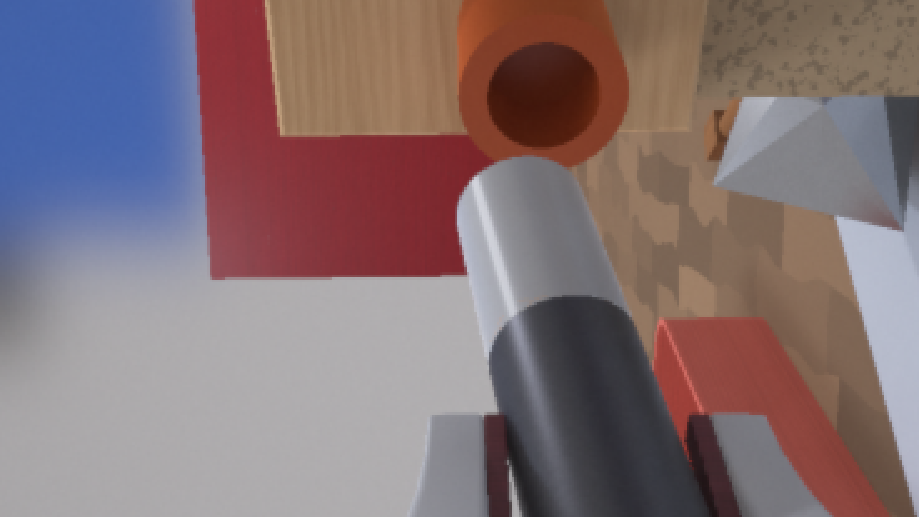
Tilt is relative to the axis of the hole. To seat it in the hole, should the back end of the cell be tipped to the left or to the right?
left

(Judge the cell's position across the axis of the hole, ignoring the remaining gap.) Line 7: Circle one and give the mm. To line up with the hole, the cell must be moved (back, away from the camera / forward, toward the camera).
Forward, toward the camera, 1 mm

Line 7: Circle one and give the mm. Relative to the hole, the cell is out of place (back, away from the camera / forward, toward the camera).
Back, away from the camera, 1 mm

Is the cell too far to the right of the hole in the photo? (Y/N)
N

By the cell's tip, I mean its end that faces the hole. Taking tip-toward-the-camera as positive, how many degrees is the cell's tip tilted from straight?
4.6 degrees

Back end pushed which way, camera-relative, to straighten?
Toward the camera.
